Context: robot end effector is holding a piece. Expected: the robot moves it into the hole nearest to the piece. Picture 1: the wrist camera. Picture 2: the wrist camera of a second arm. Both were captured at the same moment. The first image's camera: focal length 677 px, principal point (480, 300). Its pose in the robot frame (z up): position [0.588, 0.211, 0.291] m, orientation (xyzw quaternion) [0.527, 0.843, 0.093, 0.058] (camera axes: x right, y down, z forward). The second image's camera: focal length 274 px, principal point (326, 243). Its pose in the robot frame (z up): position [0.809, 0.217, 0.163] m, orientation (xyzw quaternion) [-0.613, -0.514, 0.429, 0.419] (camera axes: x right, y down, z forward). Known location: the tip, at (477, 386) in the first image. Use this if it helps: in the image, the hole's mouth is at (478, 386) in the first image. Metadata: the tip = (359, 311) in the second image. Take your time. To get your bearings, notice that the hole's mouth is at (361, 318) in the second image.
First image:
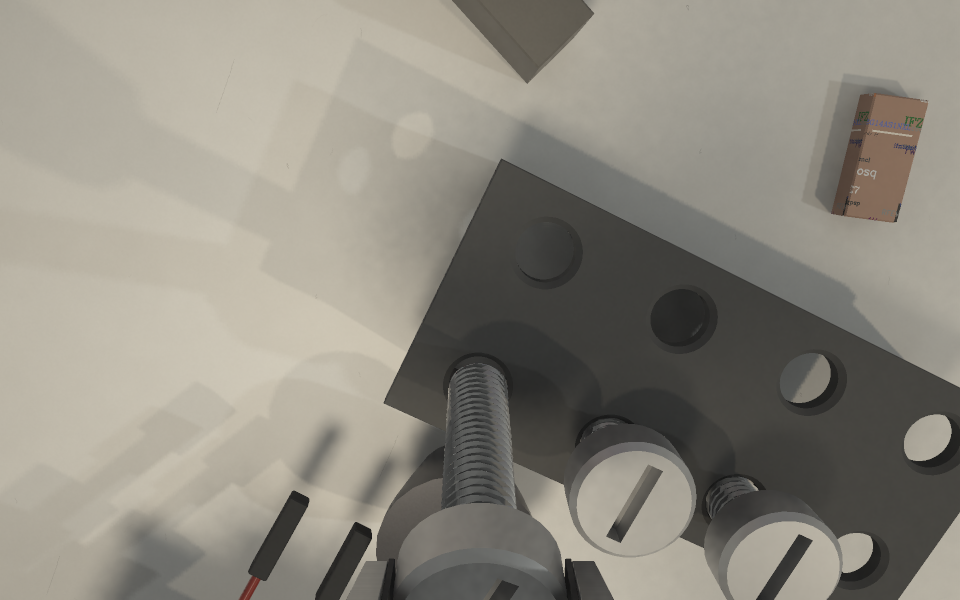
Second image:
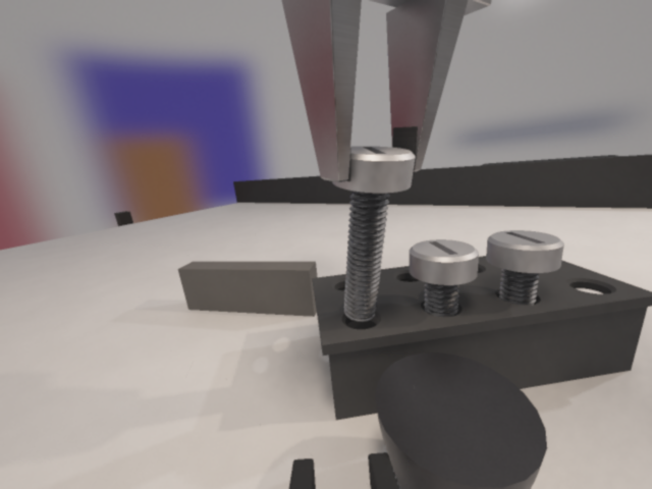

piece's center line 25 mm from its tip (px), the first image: (478, 429)
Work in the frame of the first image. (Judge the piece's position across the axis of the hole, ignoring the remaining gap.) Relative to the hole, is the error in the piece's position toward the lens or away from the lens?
Toward the lens
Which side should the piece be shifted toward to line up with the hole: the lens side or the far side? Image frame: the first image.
the far side
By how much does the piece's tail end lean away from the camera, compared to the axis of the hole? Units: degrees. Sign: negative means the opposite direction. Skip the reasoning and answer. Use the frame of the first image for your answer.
11
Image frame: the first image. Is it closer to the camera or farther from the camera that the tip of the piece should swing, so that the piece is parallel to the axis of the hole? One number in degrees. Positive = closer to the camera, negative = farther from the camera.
-11
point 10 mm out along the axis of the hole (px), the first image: (477, 396)
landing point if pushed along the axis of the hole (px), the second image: (359, 317)
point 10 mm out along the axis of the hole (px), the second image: (360, 303)
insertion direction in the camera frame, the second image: [0.09, 0.95, 0.28]
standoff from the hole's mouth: 4 mm
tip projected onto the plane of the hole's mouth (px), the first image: (477, 382)
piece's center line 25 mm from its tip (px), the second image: (362, 277)
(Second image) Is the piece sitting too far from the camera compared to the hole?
Yes
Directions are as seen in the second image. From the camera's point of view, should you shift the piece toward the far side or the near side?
The near side
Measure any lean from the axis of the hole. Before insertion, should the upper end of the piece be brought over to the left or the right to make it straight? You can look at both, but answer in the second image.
left
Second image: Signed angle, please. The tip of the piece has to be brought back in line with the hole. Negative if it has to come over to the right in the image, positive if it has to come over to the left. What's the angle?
-7°
